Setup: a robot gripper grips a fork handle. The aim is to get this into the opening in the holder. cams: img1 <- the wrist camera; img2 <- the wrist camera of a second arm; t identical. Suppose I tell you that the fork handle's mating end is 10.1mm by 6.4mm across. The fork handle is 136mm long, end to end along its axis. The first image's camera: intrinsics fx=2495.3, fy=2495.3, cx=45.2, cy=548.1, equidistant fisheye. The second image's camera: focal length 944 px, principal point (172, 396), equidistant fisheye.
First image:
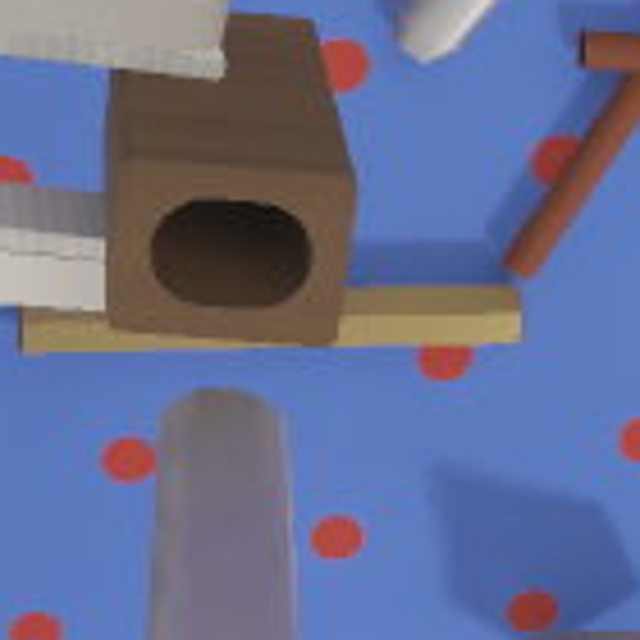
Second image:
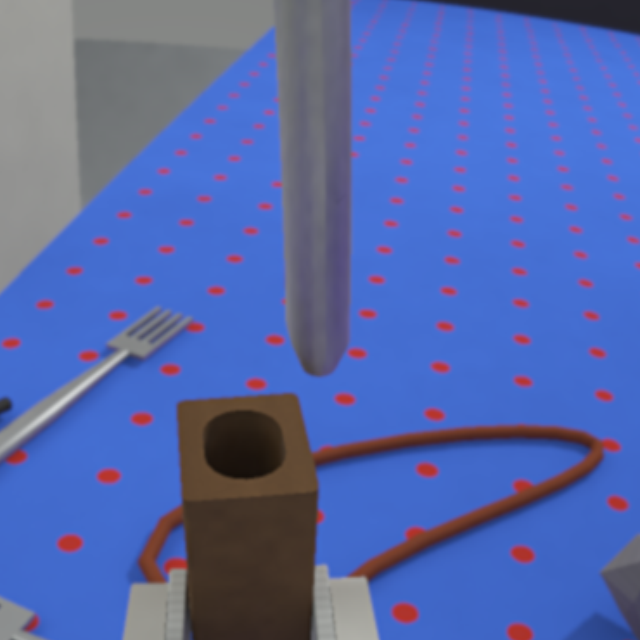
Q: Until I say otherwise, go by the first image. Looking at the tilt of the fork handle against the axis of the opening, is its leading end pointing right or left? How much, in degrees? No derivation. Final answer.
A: 2.6° right
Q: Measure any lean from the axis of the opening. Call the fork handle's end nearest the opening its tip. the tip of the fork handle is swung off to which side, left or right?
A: right
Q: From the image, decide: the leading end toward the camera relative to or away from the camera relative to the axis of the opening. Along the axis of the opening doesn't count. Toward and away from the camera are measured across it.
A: Away
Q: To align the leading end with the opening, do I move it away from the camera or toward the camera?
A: Toward
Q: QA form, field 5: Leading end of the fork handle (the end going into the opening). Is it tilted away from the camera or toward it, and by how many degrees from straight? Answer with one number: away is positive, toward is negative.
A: 2.2°
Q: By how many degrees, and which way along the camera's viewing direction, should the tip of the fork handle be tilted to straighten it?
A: 2.2° toward the camera
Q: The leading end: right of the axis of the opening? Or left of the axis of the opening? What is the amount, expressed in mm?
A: 2.1 mm left
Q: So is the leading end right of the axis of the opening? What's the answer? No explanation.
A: No
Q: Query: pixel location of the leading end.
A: (222, 410)
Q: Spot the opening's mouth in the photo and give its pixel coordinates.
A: (231, 254)
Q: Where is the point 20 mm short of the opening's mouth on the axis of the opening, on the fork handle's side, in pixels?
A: (245, 365)
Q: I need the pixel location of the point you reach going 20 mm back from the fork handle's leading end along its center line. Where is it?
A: (222, 531)
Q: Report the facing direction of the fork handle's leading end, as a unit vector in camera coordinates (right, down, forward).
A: [0.06, -0.48, 0.87]
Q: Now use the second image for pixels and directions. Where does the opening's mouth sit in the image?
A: (243, 443)
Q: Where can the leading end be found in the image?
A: (317, 360)
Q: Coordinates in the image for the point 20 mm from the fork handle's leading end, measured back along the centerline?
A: (316, 198)
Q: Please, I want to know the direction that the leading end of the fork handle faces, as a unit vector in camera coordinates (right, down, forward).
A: [0.09, 0.78, 0.62]
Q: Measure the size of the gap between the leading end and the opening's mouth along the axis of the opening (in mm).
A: 11.1
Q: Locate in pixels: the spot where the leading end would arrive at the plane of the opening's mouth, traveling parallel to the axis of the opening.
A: (314, 439)
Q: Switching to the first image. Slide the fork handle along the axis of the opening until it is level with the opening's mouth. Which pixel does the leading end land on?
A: (216, 347)
